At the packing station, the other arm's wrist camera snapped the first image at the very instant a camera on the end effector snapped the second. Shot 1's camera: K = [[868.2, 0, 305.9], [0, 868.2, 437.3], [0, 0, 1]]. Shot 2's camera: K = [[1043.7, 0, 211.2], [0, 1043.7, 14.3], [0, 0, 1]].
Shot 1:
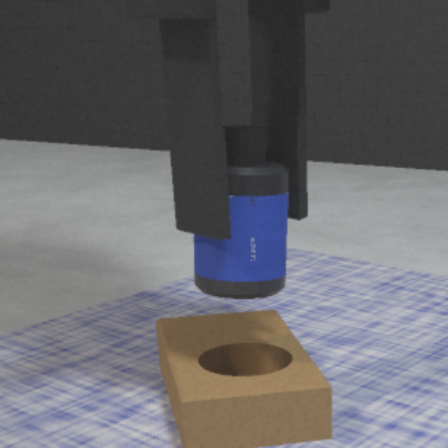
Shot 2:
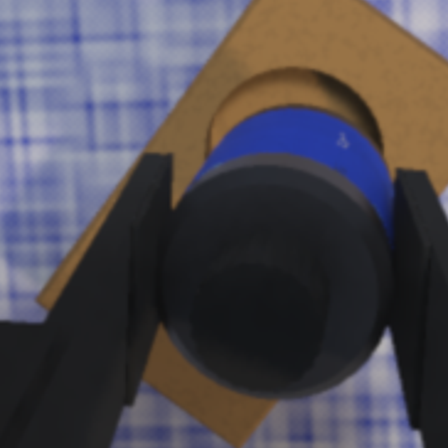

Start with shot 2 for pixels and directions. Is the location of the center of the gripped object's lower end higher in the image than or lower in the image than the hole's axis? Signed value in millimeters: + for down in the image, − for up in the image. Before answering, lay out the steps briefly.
Leading end at x=299, y=194, hole at x=293, y=155
Gap along the axis ≈ 27.1 mm
Pushed straight in, it lands at x=302, y=155
Its miss has a component of 0.3 px up in the image
Scale that way ≈ 4.94 px/mm
Offset = 0.3 / 4.94 = 0.1 mm
So: -0.1

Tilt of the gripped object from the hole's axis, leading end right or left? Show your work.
Leading end at x=299, y=194
50 mm back along its center line: x=261, y=309
If it were straight, that would be at x=290, y=308
The difference has a component of 28.3 px left
At about 8.0 px/mm, that's 28.3 / 8.0 = 3.5 mm
Its tail end leans asin(3.5 / 50) = 4° that way, so its leading end points right
So: right
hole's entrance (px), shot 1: x=245, y=358
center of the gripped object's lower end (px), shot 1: x=240, y=289
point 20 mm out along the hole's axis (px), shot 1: x=243, y=307
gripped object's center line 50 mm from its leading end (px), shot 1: x=241, y=143
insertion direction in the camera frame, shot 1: [0.00, 0.90, 0.44]
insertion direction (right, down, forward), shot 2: [0.10, -0.11, 0.99]
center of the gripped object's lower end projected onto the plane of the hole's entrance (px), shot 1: x=242, y=360
